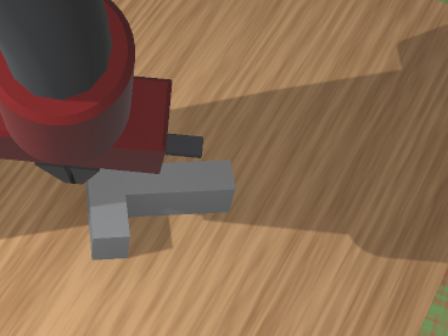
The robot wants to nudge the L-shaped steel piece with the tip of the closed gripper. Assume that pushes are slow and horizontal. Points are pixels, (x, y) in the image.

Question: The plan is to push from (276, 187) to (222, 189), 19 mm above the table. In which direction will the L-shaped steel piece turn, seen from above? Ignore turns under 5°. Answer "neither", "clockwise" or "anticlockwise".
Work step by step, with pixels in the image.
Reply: In the image, it goes mostly left.
The center of mass is at (146, 198). Projected to the push's height, it's at (147, 194).
The push's line passes through the center of mass.
Pushing left, through the center of mass, slides it with almost no turn.
Answer: neither
